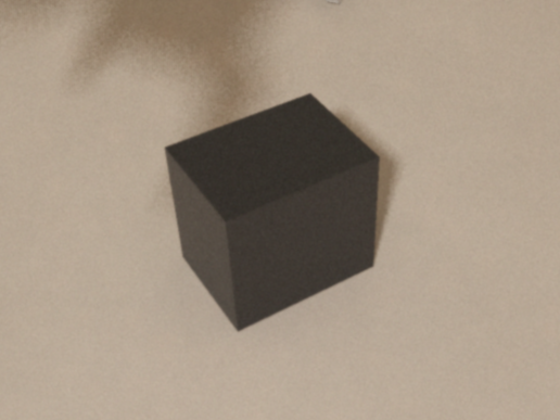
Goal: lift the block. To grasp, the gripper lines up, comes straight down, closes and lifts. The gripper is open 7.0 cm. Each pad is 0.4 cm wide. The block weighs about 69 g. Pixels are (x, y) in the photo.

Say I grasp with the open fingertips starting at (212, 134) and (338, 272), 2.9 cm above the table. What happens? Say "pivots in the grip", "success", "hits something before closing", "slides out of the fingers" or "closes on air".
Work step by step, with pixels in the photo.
Way in: clear.
The fingers overlap it by 1.5 cm from their tips.
Width at the pads: 3.5 cm
Once gripped, the pads press on it head-on.
Weight: about 69 g
Center of mass: (274, 210), 0.2 cm horizontally from the middle of where it's gripped
The pads can hold that.
Answer: success
